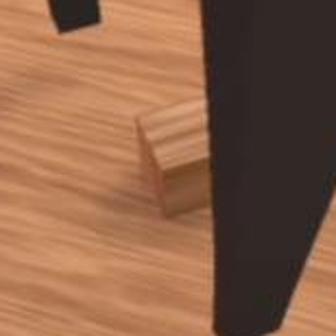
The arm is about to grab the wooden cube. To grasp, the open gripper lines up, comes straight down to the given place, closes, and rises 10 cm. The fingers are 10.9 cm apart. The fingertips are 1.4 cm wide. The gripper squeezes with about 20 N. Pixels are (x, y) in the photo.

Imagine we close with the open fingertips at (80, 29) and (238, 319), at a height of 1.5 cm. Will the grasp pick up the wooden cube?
Yes
